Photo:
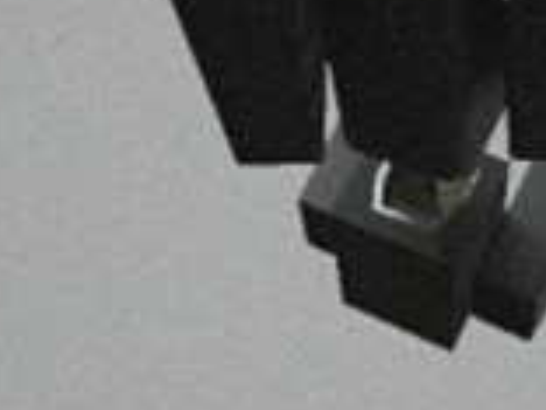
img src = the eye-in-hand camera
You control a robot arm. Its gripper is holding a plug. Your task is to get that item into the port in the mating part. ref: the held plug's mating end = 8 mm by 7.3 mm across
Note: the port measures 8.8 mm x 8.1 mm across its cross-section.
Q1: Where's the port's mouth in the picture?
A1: (420, 187)
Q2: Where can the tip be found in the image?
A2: (431, 185)
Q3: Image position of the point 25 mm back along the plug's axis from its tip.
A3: (417, 36)
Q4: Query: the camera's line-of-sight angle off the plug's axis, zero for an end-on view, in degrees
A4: 34°
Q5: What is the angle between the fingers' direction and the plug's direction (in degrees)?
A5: 5°
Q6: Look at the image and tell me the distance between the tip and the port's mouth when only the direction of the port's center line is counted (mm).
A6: 2.9 mm
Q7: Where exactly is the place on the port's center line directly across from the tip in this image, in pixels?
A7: (420, 174)
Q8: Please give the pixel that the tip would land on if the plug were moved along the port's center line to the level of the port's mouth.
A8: (431, 198)
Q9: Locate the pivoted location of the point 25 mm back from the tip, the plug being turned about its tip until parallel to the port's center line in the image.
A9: (431, 48)
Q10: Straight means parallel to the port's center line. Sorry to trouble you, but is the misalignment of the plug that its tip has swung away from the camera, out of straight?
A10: No
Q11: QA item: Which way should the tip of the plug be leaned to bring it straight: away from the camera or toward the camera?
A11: The tip should be leaned 3° away from the camera.
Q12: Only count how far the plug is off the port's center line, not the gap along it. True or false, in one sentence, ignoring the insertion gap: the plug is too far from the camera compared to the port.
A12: False, it is not too far from the camera.
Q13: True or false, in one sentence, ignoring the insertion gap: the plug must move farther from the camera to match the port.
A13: True, it must move farther from the camera.
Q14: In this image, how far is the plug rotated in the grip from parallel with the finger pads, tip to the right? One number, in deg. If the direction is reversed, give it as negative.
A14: +3
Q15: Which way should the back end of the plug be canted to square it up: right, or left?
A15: It should be canted right.
